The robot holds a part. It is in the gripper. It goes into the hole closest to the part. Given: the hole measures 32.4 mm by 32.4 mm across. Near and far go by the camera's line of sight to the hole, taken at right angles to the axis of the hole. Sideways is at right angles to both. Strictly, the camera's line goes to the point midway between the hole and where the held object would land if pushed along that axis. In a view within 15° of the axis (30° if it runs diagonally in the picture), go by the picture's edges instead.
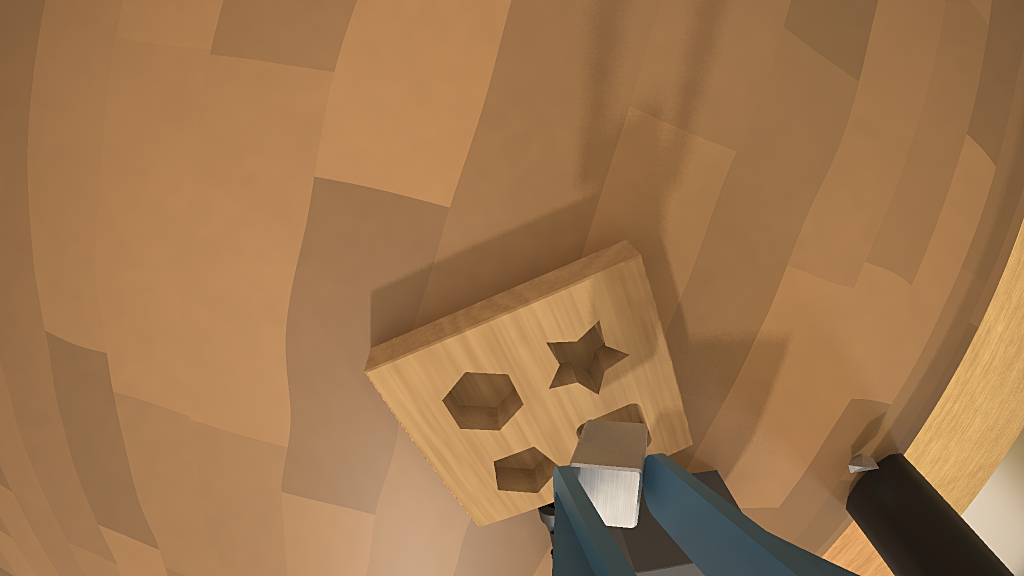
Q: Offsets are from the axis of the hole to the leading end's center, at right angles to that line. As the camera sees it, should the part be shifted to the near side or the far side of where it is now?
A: the far side
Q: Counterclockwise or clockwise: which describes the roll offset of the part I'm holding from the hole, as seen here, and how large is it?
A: Clockwise, 20°.
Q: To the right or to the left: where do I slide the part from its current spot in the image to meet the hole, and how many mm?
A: To the right, 1.9 mm
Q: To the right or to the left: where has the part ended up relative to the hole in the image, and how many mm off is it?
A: To the left, 1.9 mm
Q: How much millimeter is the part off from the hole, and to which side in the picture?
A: 1.9 mm to the left
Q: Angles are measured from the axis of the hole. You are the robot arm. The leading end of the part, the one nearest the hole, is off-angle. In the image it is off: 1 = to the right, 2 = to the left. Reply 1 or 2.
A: 1
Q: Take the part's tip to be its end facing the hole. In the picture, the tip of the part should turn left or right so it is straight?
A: left
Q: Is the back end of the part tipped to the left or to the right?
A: left
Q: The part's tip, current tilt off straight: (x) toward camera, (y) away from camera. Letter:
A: y
